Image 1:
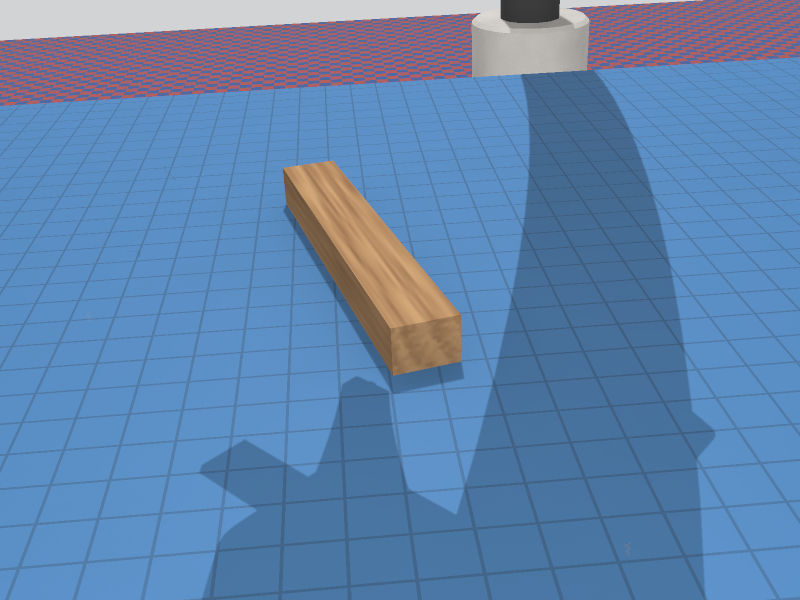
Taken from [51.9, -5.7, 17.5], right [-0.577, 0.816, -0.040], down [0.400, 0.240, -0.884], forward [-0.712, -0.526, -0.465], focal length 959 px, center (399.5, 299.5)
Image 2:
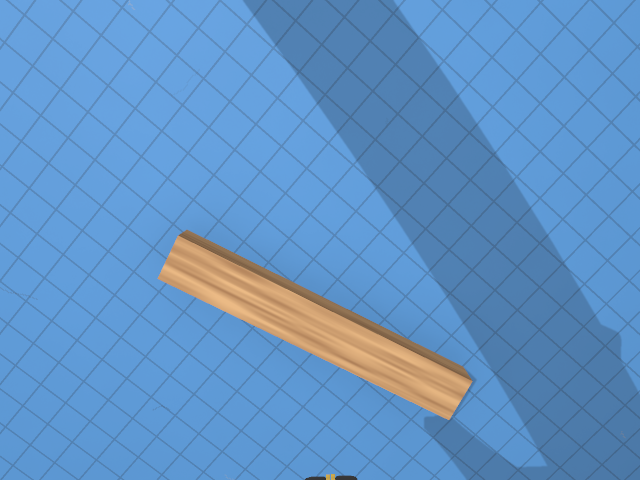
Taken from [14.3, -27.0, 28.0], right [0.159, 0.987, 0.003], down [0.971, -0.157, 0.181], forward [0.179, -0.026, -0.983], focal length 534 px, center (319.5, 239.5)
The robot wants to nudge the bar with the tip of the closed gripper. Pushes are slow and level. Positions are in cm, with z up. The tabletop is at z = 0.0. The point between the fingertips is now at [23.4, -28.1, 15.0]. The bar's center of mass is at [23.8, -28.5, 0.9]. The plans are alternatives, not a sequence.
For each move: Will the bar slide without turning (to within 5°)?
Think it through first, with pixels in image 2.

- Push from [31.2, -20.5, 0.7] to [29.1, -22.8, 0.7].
Center of mass: [318, 324]
Path: [482, 427] to [436, 398]
The line of the push goes through the center of mass.
That leaves almost no lever to turn it.
Answer: Yes.

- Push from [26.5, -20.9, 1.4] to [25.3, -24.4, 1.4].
Center of mass: [318, 324]
Path: [469, 354] to [400, 342]
The line of the push goes through the center of mass.
That leaves almost no lever to turn it.
Answer: Yes.

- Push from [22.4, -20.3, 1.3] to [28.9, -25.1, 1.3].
Center of mass: [318, 324]
Path: [472, 277] to [396, 406]
Looking along the push, its line passes 5.8 cm left of the center of mass.
Pushing on the left turns it clockwise.
Answer: No.
